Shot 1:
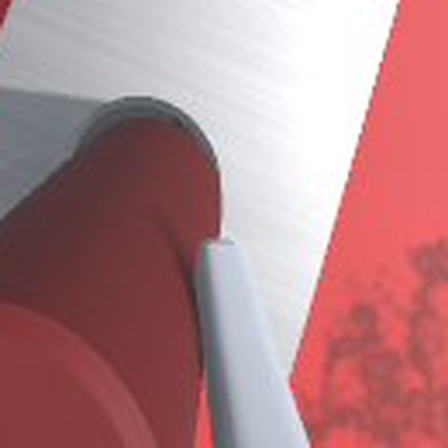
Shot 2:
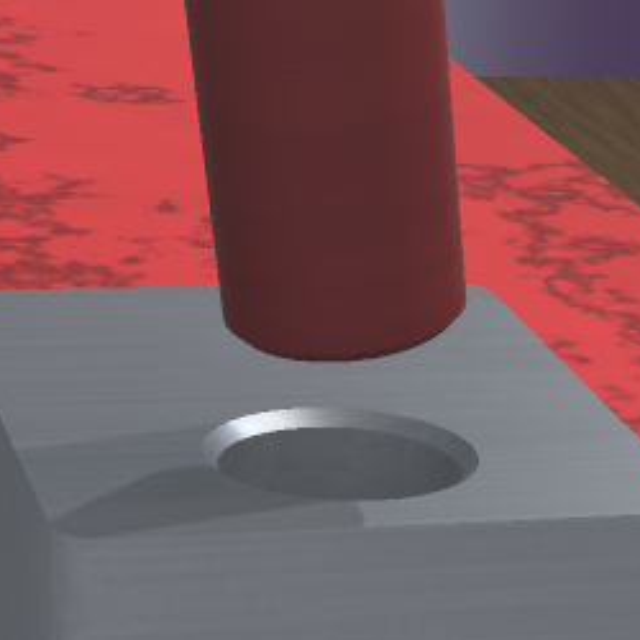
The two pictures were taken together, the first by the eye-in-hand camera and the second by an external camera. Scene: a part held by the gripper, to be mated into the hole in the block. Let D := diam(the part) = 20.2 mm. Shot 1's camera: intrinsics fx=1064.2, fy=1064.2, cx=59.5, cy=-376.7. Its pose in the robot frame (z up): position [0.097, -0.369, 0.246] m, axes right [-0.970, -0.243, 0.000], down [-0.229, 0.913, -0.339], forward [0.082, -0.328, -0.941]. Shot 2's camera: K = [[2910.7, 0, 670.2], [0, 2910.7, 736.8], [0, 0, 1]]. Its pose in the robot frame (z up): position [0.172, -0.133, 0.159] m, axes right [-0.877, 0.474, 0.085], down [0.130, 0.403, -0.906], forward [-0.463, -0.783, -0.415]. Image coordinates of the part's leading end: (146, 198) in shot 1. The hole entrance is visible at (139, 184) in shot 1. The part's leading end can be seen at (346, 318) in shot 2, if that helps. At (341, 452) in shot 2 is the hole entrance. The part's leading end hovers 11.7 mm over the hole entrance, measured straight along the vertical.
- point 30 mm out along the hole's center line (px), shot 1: (157, 225)
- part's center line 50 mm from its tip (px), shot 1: (95, 296)
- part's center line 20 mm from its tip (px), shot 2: (323, 84)
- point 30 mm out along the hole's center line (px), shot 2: (355, 99)
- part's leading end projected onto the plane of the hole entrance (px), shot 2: (341, 452)
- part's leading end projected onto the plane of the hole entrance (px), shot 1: (139, 184)
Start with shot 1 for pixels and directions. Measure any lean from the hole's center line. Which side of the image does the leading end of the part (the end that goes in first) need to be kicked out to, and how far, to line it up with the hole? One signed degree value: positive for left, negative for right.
9°
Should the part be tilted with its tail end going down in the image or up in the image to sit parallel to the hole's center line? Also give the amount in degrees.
0 deg
